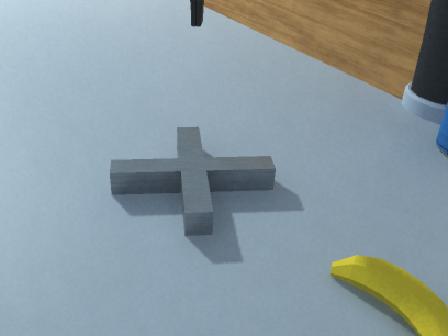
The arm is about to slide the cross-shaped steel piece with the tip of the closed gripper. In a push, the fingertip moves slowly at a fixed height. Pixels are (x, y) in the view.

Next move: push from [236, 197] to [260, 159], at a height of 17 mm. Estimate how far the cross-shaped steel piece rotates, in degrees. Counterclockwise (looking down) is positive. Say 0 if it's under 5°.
20
